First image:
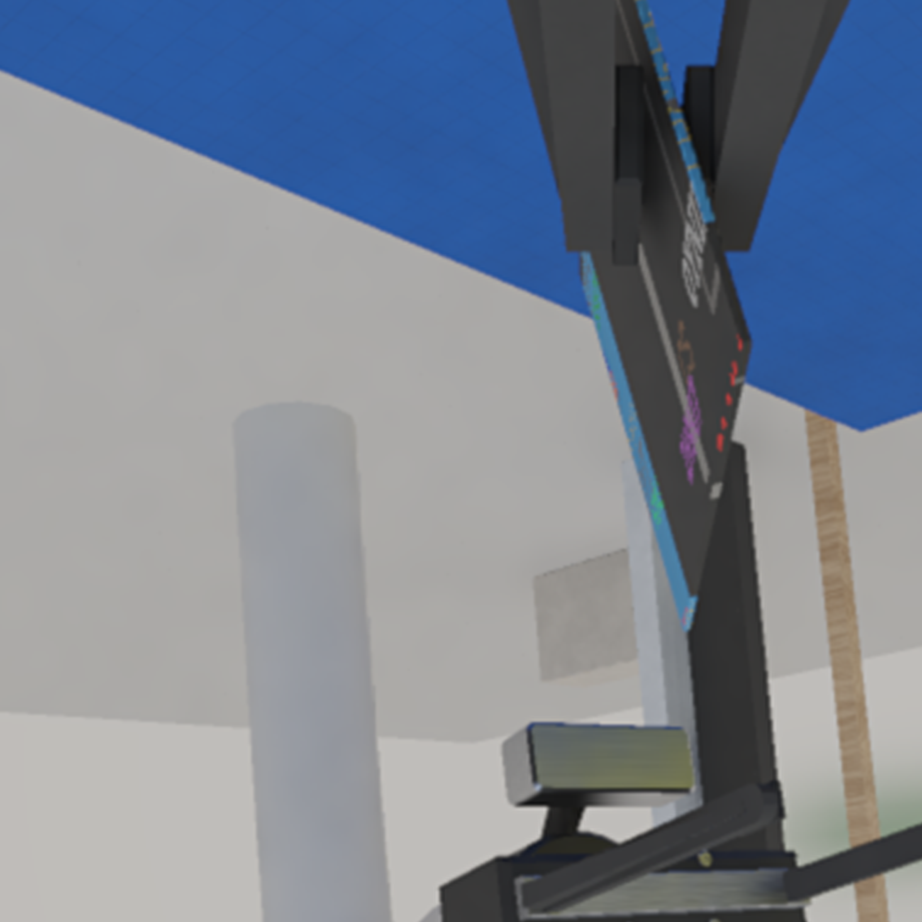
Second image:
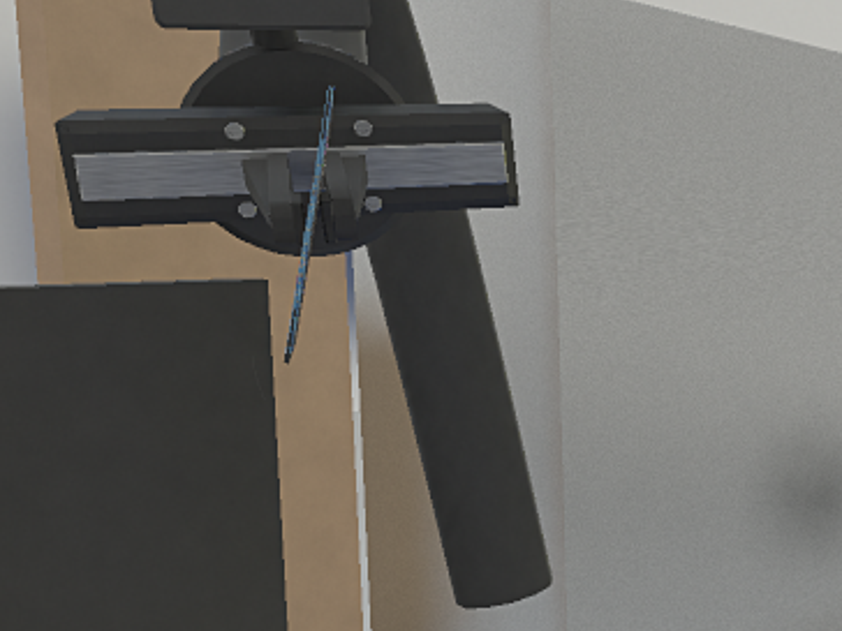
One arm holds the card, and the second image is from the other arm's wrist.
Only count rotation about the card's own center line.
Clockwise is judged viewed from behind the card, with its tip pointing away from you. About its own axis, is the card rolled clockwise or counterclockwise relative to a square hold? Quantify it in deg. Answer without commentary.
15.3 degrees counterclockwise
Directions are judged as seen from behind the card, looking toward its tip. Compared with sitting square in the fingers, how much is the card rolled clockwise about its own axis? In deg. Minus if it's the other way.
-15.3
